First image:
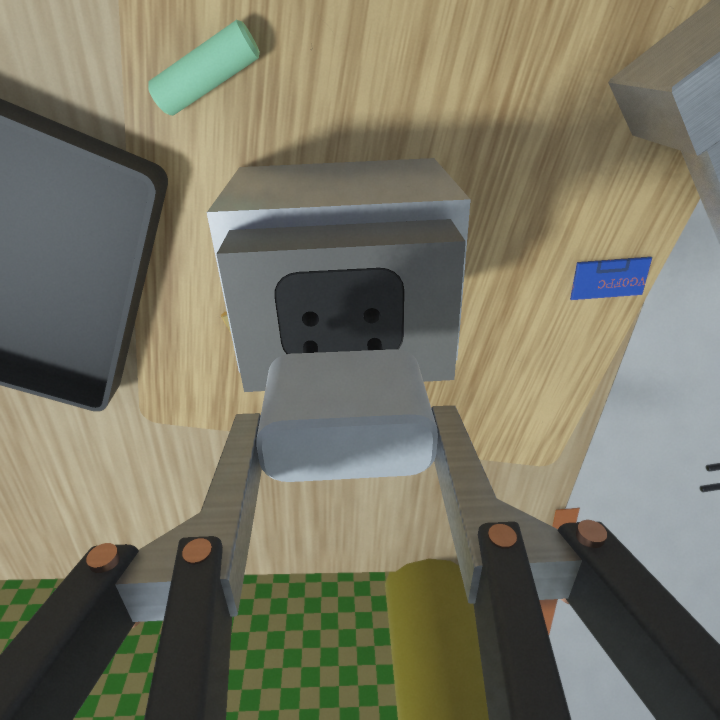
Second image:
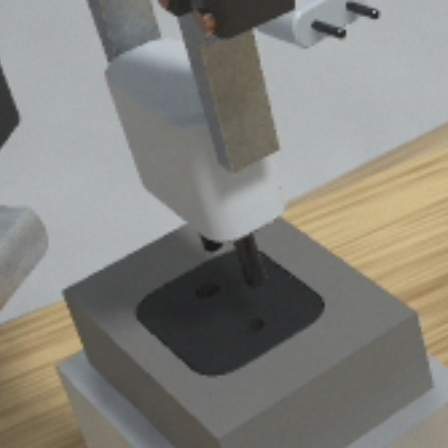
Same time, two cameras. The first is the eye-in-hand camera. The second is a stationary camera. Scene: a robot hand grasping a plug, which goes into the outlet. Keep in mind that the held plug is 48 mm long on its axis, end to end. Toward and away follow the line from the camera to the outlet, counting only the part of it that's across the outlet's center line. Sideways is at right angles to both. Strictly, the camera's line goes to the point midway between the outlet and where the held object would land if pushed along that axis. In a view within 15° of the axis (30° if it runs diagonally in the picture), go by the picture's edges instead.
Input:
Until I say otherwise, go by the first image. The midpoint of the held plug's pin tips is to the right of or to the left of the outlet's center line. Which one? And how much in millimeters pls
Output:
right, 0.1 mm
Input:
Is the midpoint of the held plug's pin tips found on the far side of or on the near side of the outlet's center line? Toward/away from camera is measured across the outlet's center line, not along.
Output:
far side
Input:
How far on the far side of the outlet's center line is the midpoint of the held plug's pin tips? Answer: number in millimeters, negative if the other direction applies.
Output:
4.2
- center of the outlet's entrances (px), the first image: [341, 317]
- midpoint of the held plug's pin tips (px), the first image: [342, 344]
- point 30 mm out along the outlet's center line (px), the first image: [343, 371]
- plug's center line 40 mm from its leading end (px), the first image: [347, 430]
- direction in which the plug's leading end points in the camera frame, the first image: [-0.06, -0.53, 0.84]
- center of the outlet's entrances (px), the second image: [229, 308]
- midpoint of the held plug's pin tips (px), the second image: [235, 264]
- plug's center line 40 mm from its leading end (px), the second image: [185, 107]
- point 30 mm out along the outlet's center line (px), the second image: [194, 195]
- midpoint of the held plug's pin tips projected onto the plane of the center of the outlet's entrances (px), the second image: [245, 298]
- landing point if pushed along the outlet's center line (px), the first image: [341, 329]
